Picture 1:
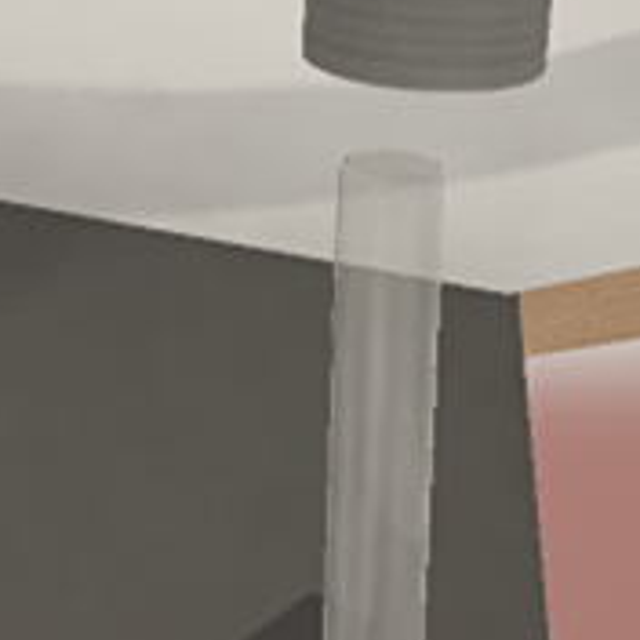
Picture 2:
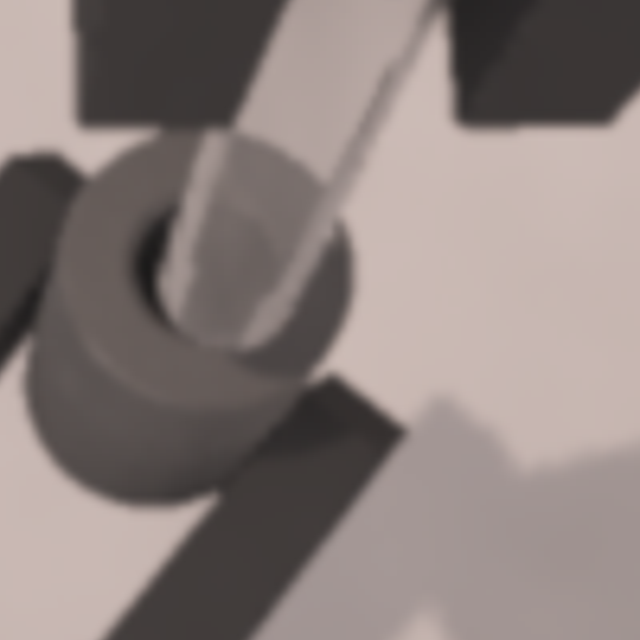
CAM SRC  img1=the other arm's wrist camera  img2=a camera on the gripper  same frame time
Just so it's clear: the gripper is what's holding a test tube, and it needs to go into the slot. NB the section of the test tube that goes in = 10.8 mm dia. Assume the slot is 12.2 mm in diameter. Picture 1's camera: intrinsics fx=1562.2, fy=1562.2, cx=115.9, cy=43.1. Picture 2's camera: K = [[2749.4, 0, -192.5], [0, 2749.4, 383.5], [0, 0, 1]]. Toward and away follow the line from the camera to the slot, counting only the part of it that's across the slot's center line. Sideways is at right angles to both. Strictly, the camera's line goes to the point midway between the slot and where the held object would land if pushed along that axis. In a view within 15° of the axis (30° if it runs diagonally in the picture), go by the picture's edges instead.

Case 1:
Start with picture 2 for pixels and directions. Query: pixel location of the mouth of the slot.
[208, 265]
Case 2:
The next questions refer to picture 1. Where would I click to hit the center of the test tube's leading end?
[391, 163]
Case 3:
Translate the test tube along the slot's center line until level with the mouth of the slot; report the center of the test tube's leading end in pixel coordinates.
[397, 71]
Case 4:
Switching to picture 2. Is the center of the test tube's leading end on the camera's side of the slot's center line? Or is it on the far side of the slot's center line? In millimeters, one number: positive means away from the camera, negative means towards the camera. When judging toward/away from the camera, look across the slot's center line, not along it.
-4.5
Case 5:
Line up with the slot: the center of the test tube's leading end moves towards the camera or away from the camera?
Away
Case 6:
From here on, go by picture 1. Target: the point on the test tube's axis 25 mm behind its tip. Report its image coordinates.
[382, 389]
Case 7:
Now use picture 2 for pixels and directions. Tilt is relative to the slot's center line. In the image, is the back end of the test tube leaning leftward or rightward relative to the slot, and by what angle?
Leftward, 2°
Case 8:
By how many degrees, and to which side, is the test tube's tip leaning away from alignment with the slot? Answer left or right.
2 degrees, right
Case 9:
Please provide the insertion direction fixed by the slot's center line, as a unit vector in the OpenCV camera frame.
[0.00, 0.26, 0.97]
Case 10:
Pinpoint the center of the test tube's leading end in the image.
[227, 288]
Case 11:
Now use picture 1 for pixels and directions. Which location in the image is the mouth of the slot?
[421, 62]
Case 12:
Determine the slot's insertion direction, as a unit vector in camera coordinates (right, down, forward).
[0.02, -0.97, -0.23]
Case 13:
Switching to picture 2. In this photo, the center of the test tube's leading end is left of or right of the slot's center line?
Right
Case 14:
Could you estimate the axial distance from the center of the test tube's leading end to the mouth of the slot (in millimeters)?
9.7
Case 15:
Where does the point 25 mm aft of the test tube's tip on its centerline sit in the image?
[269, 186]
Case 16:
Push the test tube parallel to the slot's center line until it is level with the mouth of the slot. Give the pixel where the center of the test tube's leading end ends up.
[209, 322]
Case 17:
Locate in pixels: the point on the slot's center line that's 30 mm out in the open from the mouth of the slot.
[267, 143]
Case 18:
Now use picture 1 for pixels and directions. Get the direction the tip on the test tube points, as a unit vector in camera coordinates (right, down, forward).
[0.00, -0.98, -0.21]
